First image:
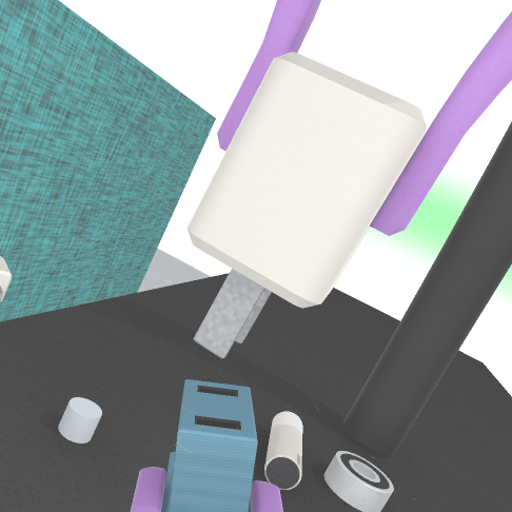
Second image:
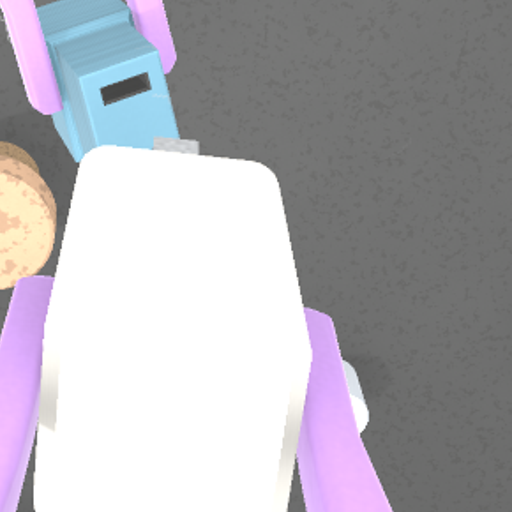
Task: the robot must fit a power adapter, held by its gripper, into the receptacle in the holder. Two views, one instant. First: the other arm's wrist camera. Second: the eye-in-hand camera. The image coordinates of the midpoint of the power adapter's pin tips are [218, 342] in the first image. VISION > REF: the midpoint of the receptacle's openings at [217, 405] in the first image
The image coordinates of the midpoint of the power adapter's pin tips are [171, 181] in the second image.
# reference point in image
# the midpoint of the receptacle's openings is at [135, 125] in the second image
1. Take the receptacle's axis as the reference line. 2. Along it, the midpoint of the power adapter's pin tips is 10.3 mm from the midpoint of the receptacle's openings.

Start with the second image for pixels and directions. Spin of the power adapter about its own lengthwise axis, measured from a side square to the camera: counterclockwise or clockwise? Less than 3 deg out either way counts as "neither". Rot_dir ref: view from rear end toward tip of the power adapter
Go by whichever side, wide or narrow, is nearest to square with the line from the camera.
Clockwise

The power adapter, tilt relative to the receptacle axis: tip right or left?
Right

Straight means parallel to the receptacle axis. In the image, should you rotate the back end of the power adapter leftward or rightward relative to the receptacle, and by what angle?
Rightward, 21°

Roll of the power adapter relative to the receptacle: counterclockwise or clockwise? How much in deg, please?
Clockwise, 18 deg

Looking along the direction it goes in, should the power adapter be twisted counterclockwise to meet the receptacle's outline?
Yes.

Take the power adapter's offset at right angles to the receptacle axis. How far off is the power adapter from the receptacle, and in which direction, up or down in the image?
4.7 mm down

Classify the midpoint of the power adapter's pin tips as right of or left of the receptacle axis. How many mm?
Right, 2.2 mm

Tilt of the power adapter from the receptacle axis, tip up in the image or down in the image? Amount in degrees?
Up, 4 deg

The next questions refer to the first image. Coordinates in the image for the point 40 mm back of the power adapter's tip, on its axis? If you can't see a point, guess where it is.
[329, 144]

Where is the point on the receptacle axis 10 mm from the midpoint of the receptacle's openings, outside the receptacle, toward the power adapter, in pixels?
[224, 354]

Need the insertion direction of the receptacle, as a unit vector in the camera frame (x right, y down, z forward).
[-0.09, 0.97, 0.22]

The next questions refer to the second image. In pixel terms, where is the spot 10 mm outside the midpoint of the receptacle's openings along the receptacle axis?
[156, 152]

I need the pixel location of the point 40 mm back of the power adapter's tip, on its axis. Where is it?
[167, 381]

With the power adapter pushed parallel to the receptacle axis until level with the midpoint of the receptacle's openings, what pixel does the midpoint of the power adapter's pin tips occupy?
[148, 152]

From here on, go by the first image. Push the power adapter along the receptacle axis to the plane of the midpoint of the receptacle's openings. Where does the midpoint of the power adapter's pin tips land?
[212, 393]

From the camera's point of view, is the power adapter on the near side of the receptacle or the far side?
The far side.
